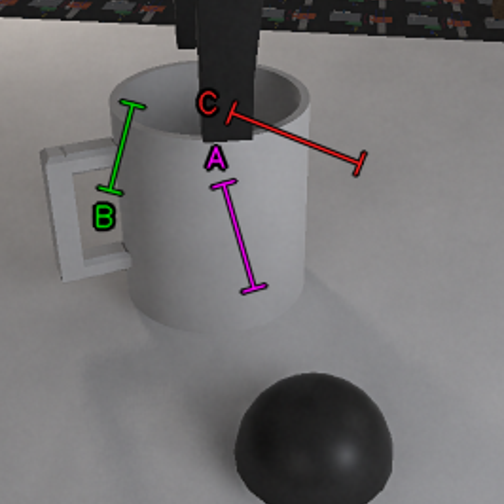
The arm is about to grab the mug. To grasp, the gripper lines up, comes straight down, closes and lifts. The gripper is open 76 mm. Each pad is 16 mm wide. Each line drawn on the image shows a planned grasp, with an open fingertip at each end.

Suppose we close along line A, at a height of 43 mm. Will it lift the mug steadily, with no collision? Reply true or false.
true
